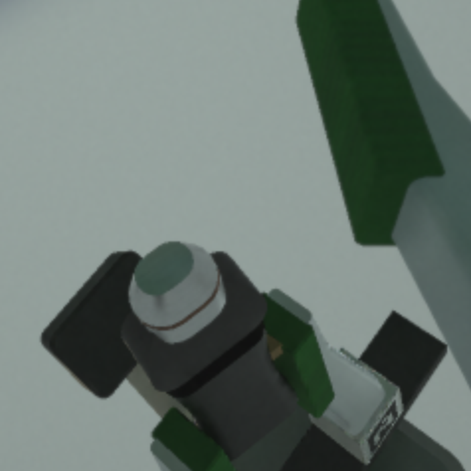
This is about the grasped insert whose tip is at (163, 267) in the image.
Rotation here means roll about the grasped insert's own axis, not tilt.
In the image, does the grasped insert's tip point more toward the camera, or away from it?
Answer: toward
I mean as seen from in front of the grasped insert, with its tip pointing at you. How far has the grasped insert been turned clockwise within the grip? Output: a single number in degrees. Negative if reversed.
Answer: 15
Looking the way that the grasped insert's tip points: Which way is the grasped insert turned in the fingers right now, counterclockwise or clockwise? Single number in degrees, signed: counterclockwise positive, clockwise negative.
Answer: 15
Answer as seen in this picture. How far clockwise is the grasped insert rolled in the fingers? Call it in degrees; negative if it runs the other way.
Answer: 15
